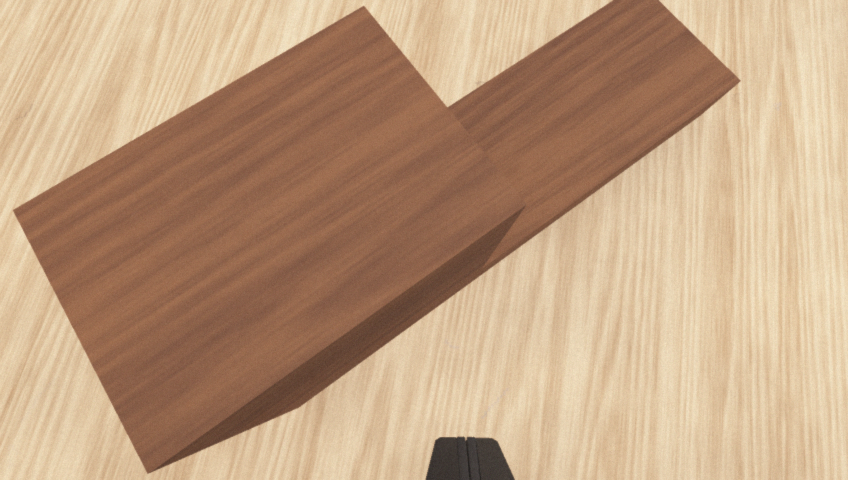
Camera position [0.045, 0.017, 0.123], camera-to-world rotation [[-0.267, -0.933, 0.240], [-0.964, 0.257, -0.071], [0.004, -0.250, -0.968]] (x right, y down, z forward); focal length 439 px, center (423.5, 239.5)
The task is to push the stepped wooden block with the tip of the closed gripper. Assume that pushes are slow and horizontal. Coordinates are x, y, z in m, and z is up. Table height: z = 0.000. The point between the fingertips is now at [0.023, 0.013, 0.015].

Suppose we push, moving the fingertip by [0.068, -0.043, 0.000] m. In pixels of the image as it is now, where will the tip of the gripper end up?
[544, 136]

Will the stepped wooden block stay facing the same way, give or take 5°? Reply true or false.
false
